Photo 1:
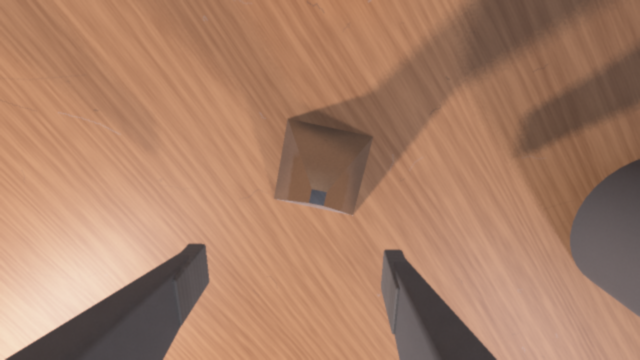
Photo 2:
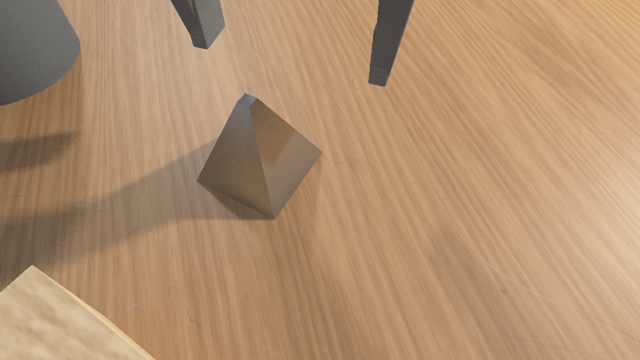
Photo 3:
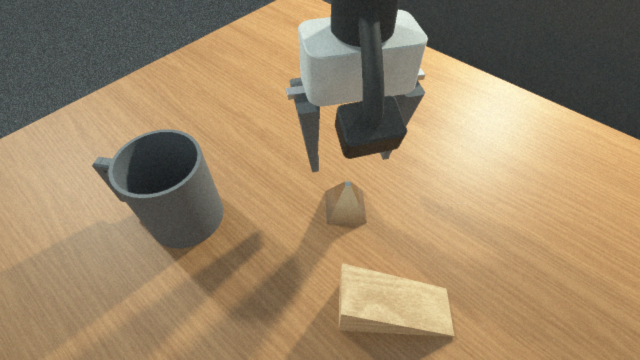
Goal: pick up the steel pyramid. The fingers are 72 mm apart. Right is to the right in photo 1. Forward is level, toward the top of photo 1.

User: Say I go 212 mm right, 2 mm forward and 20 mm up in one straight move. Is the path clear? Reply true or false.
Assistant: false
